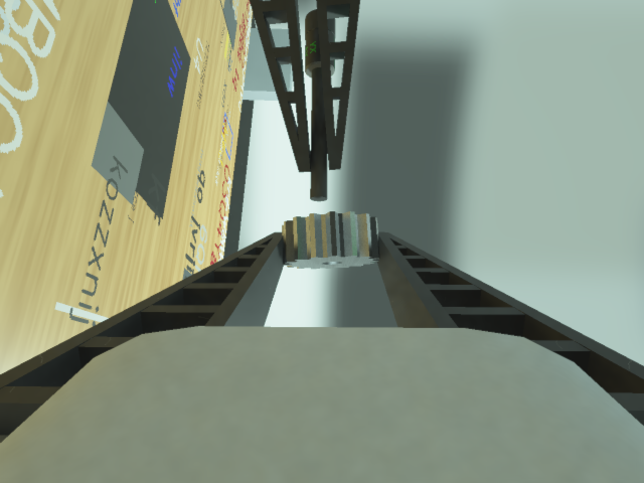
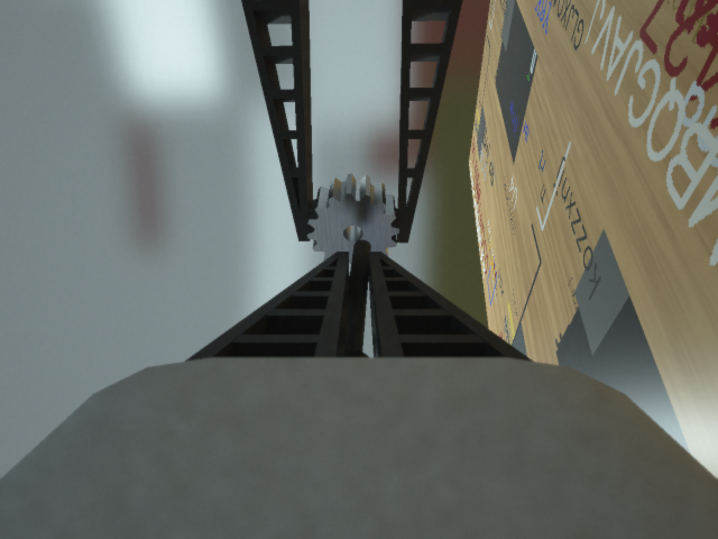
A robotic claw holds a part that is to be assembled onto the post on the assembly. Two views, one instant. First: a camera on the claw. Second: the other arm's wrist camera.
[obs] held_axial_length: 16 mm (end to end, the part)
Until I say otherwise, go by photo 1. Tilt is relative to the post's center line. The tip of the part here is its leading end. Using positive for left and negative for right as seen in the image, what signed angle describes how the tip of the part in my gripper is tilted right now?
3.2°
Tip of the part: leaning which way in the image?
Left
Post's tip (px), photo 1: [318, 199]
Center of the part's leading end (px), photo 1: [329, 223]
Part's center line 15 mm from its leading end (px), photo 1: [331, 261]
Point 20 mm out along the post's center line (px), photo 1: [318, 248]
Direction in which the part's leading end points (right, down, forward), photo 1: [-0.05, -0.98, 0.18]
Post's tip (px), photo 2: [362, 246]
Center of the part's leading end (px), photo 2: [353, 233]
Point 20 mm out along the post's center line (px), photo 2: [365, 218]
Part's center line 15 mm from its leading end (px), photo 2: [354, 213]
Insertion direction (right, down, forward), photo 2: [-0.07, 0.64, -0.76]
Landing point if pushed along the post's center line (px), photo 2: [351, 248]
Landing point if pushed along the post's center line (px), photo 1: [329, 199]
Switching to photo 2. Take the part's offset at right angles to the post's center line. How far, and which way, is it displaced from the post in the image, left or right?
4.3 mm left
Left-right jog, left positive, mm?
-4.3 mm
